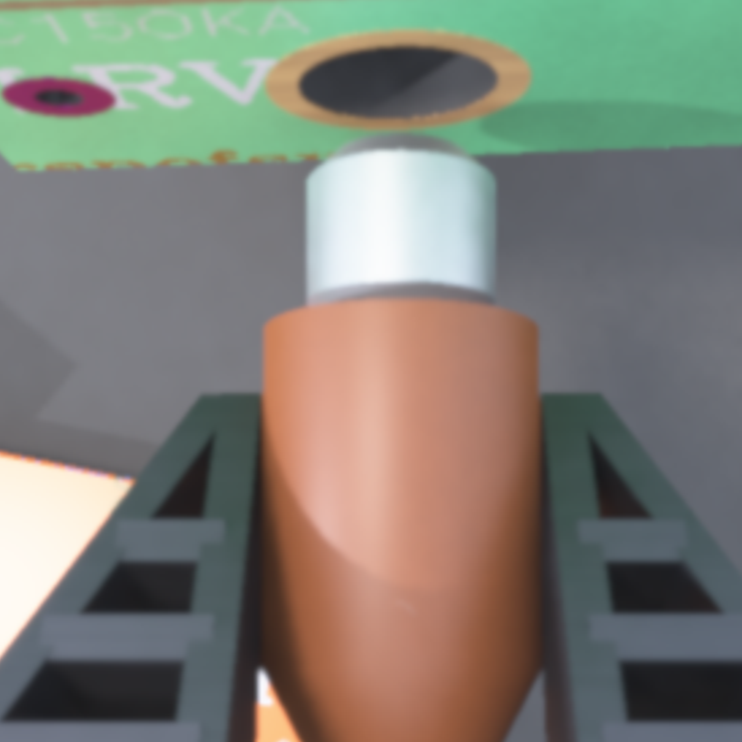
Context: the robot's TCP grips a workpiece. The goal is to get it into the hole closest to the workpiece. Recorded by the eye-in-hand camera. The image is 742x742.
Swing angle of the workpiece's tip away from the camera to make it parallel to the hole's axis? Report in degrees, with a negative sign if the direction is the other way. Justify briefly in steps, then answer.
If it were straight, the workpiece would be seen about 72° from end-on
It's seen about 70° from end-on
Its rear end leans 72 - 70 = 2° closer to the camera, so its tip points farther from the camera
So: -2
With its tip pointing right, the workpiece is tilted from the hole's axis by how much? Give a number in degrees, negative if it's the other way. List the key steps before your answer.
Tip at [401, 157]
30 mm back along its center line: [401, 538]
If it were straight, that would be at [414, 538]
The difference has a component of 12.5 px left
At about 13.01 px/mm, that's 12.5 / 13.01 = 1.0 mm
Its rear end leans asin(1.0 / 30) = 2° that way, so its tip points right
So: 2
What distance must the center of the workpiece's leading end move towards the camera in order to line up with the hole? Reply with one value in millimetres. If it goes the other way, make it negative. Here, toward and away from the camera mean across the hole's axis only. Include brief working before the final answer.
Tip at [401, 157], hole at [397, 84]
Gap along the axis ≈ 4.2 mm
Pushed straight in, it lands at [399, 104]
Its miss has a component of 19.9 px farther from the camera
Scale that way ≈ 4.68 px/mm
Offset = 19.9 / 4.68 = 4.3 mm
So: 4.3
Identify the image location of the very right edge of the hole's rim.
[498, 81]
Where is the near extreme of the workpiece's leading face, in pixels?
[400, 133]
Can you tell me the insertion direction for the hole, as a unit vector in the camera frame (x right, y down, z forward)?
[-0.03, -1.00, 0.05]
